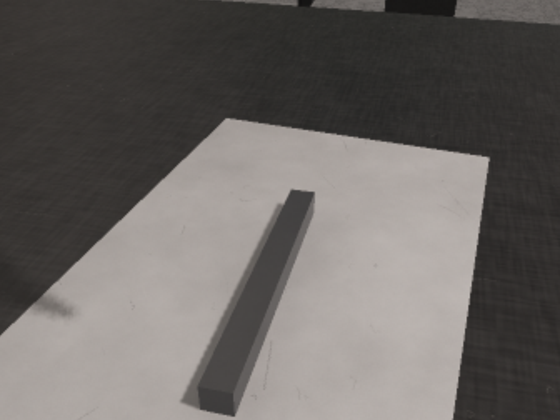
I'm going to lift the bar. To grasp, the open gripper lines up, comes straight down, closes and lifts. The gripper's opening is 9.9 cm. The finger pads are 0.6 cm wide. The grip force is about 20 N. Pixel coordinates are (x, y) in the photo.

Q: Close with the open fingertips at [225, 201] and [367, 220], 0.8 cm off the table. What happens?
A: It's held firmly, and lifts cleanly.
